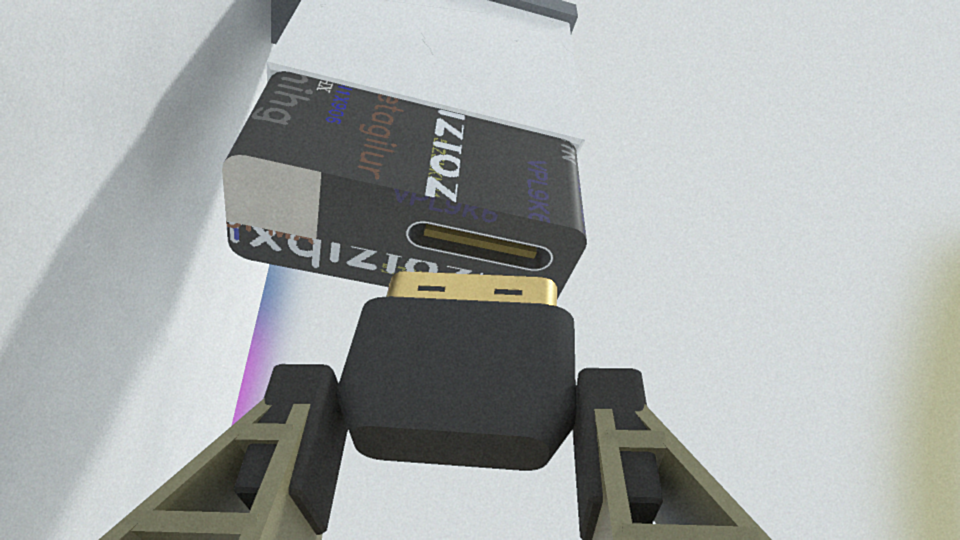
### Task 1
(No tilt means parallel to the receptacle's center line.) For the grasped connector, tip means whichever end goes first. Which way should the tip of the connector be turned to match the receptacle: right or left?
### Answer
Left
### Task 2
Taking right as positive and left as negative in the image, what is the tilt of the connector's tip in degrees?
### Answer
3°
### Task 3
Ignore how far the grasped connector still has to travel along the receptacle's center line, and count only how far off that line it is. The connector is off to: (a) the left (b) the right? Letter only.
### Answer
a
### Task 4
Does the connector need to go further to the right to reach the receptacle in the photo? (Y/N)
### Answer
Y
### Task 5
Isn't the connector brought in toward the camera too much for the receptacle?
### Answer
Yes
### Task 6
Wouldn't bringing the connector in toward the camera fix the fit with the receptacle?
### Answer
No
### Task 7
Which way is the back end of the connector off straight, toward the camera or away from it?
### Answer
Toward the camera, by 2°.
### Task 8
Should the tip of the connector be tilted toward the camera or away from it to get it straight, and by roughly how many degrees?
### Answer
Toward the camera, 2°
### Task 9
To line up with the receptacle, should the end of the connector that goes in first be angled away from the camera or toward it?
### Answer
toward
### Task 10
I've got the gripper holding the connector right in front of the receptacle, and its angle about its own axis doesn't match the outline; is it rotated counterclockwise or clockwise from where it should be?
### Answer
It's rotated 17° counterclockwise from where it should be.
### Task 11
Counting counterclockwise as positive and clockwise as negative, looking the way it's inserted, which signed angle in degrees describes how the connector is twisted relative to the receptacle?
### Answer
17°
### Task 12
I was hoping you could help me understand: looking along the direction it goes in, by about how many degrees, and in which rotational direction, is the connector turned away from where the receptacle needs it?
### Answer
17° counterclockwise
